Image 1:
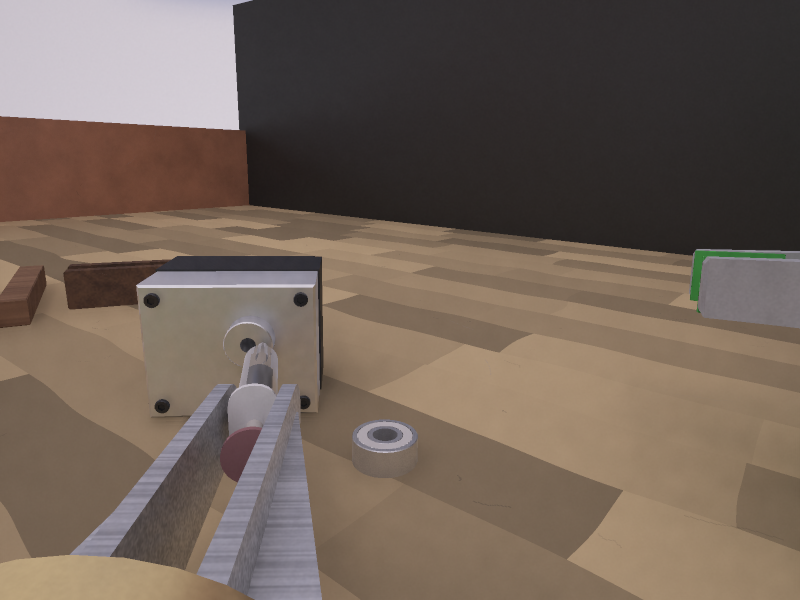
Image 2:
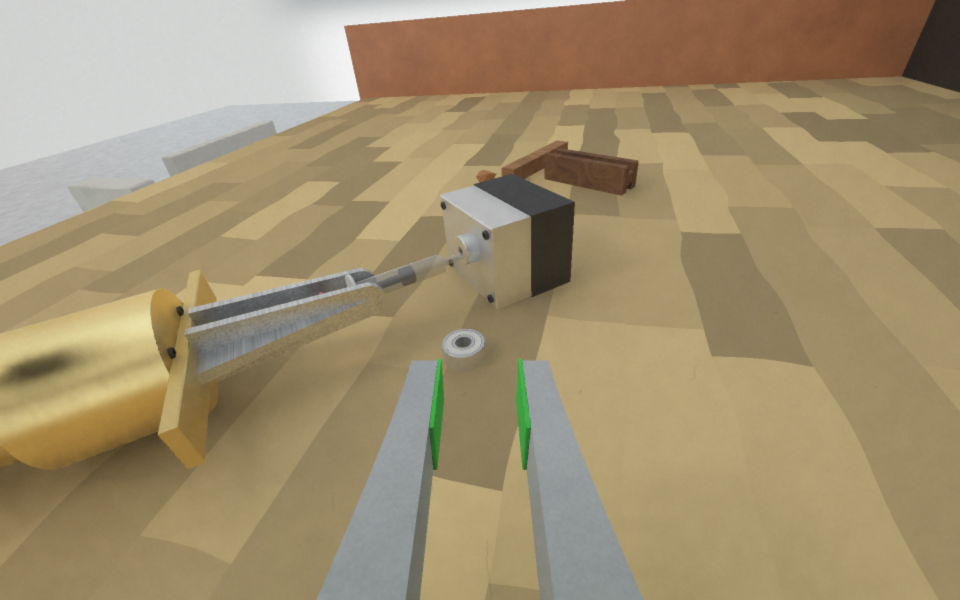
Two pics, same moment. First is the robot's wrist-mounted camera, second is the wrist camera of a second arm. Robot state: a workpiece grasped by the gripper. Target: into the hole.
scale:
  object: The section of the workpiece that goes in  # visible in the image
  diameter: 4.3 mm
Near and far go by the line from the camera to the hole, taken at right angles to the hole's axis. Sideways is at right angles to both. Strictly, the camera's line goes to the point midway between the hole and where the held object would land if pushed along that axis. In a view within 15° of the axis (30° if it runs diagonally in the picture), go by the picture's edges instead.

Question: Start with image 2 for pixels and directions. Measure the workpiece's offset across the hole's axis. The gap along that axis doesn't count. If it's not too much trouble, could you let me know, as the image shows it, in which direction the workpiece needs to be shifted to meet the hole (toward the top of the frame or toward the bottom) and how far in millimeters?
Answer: Toward the top of the frame, 3.1 mm
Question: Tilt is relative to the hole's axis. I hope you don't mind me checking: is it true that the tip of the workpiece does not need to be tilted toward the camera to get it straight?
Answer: No
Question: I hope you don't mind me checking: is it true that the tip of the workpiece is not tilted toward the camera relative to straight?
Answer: Yes
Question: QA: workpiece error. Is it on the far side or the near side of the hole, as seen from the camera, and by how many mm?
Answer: Near side, 4.6 mm
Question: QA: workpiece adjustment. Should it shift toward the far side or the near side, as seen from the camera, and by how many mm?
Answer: Far side, 4.6 mm
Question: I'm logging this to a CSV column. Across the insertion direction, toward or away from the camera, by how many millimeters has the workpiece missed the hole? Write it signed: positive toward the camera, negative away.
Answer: 4.6
